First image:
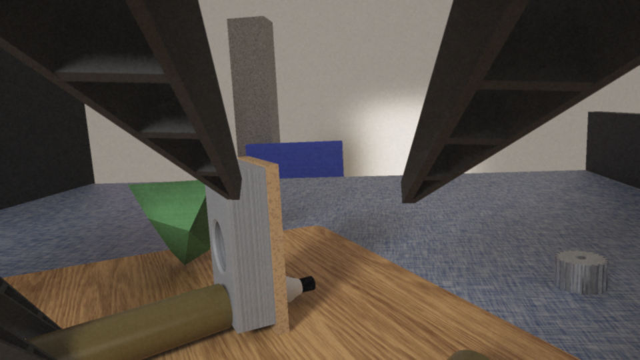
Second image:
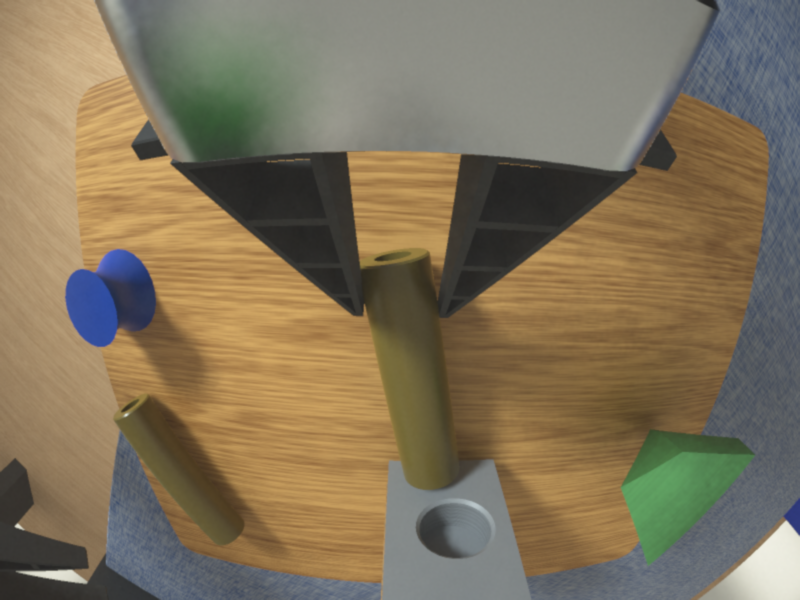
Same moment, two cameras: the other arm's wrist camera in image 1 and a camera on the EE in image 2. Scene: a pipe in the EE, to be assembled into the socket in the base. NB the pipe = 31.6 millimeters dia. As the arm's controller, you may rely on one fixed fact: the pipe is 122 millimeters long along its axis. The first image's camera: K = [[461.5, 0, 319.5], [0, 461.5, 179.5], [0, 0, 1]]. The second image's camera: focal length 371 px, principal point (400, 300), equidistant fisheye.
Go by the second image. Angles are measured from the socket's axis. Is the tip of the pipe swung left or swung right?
It's swung right.
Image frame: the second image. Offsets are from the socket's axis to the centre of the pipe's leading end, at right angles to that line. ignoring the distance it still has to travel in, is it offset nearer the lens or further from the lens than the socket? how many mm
further from the lens, 36.9 mm
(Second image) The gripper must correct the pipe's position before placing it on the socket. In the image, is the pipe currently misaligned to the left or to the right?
To the left
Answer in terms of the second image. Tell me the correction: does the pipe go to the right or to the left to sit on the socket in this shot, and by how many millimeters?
To the right, 16.9 millimeters
